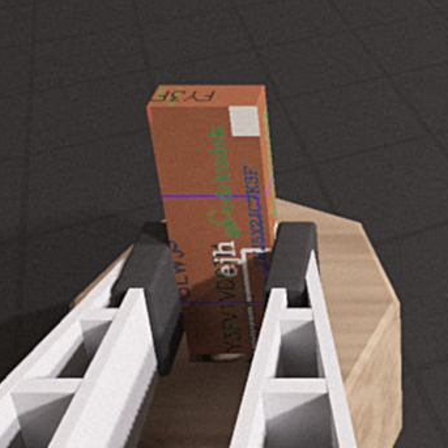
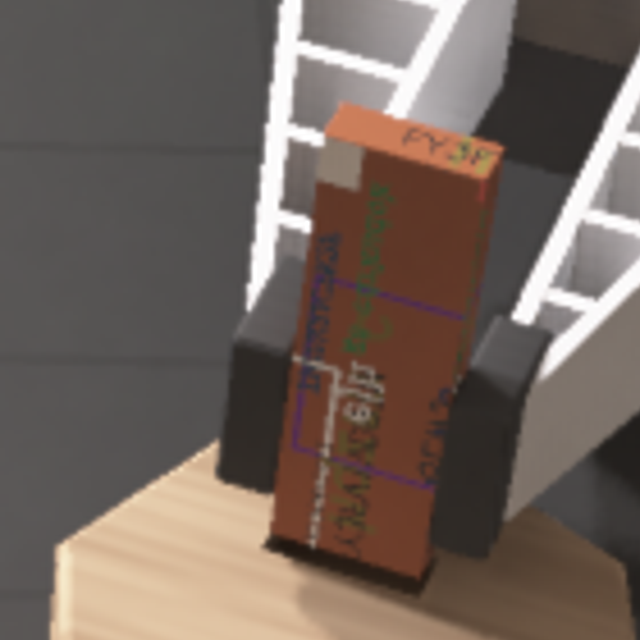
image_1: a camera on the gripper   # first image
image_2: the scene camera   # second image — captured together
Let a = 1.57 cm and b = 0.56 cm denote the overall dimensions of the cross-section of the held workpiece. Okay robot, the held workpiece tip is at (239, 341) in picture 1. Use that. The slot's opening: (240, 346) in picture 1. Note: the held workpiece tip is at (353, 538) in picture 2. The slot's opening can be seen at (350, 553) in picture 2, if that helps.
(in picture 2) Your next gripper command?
It's lined up and straight, so push it straight in.
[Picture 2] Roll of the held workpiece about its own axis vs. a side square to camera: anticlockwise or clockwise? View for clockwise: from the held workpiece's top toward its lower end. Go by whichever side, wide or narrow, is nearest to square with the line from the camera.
Clockwise
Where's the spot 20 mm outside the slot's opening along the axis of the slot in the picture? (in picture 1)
(229, 256)
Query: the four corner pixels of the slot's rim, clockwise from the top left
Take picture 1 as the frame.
(197, 330), (291, 330), (285, 362), (187, 362)
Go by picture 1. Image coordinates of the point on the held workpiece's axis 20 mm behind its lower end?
(227, 250)
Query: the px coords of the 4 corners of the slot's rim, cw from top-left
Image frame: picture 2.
(282, 509), (440, 557), (419, 598), (260, 549)
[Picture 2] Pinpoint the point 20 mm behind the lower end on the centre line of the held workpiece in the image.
(377, 384)
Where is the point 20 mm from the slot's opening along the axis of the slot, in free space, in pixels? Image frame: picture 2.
(373, 399)
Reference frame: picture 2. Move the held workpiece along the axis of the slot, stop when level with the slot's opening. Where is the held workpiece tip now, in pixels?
(351, 551)
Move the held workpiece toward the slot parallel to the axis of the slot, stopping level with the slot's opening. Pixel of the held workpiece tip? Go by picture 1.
(240, 348)
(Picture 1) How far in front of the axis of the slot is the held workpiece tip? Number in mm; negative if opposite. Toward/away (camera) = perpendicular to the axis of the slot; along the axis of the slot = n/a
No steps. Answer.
0
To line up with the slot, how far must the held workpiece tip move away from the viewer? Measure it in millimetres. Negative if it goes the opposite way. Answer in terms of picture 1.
0
